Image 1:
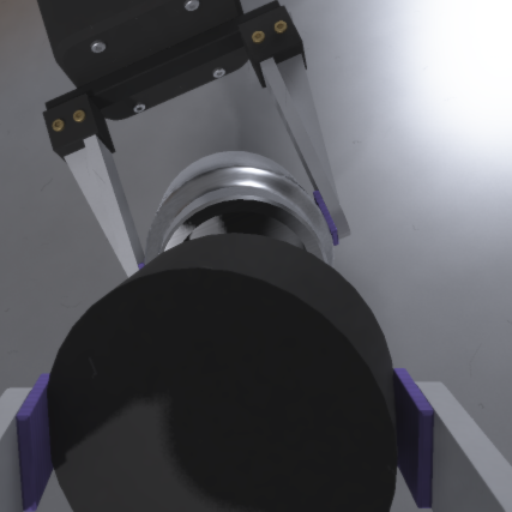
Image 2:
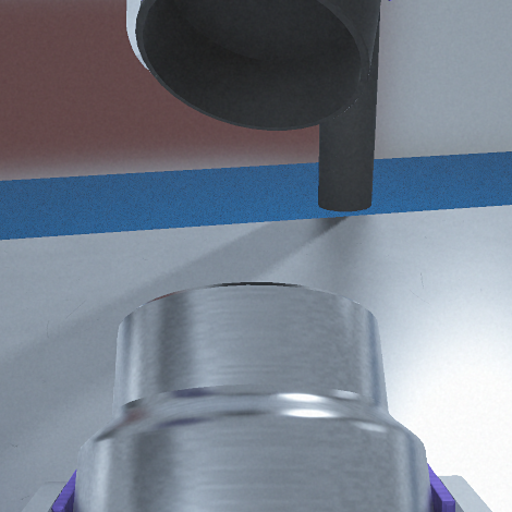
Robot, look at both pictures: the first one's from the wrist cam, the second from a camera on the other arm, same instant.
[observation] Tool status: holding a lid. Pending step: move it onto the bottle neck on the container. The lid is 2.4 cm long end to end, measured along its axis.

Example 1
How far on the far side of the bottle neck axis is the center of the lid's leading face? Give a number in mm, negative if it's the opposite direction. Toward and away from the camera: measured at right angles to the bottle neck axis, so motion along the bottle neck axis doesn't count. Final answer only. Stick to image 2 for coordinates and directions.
-2.3

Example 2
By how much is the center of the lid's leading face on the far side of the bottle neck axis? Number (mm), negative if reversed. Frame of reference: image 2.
-2.3

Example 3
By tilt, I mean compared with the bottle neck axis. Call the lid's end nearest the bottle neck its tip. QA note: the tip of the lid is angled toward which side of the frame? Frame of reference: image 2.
Left

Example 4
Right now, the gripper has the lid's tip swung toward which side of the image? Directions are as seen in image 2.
Left

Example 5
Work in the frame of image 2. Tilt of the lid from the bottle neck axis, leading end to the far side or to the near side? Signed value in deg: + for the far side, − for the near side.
6

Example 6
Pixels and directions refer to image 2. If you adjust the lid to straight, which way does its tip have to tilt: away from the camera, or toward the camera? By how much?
Toward the camera, 6 degrees

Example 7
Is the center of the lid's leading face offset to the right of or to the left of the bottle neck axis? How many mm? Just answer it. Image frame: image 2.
right, 2.0 mm
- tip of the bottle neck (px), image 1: (242, 282)
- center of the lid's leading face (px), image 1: (241, 376)
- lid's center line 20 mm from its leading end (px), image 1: (214, 431)
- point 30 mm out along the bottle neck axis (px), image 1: (247, 321)
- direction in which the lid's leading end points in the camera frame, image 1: [0.27, -0.14, 0.95]
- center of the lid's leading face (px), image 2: (250, 63)
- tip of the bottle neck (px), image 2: (247, 333)
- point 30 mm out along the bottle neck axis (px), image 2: (244, 193)
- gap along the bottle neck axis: 61.9 mm
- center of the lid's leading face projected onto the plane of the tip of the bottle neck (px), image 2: (258, 328)
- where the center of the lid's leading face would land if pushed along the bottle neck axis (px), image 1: (231, 276)

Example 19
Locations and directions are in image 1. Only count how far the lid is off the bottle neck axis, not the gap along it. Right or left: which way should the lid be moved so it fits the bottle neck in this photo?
right

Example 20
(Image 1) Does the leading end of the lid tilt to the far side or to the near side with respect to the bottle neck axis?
far side
